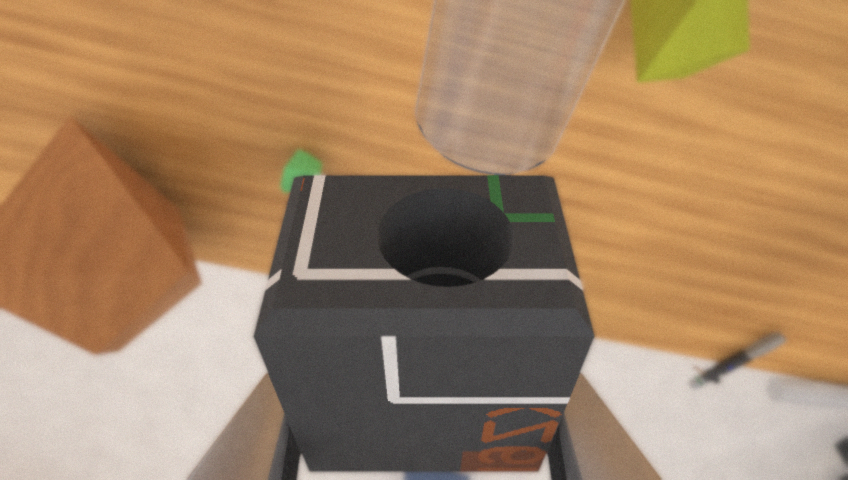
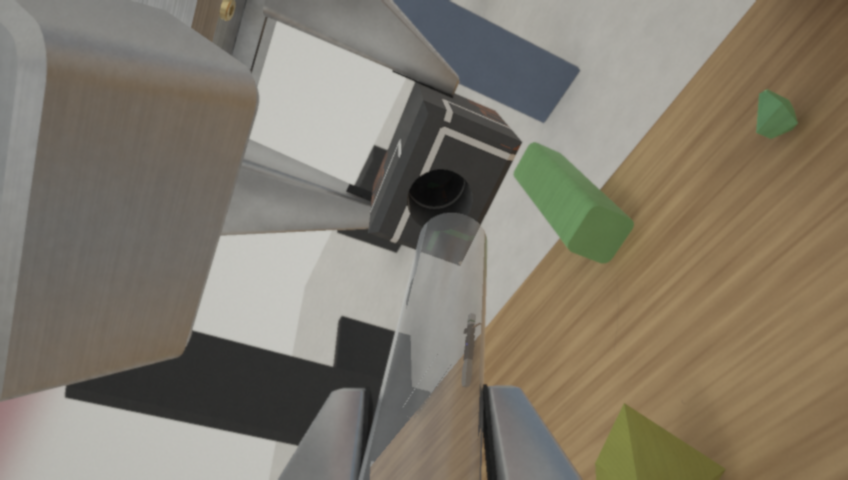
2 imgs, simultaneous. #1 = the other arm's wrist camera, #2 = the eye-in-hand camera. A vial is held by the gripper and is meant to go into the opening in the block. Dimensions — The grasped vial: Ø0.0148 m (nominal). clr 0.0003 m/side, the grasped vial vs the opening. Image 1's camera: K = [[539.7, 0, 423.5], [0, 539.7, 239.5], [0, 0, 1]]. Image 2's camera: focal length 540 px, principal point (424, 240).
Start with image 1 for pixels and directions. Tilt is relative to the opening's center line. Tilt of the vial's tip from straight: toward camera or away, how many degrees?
Away, 5.7°

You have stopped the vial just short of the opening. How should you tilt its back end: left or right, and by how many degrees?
Left, 9.2°

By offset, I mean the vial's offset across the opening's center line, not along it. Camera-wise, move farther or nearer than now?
Nearer

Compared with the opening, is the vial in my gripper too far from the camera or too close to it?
It's too far from the camera.

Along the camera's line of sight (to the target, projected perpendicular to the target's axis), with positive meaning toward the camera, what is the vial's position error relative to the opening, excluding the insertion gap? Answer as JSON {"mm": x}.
{"mm": -4.3}

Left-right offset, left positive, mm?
-3.4 mm

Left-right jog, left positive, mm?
3.4 mm

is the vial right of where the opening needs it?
yes
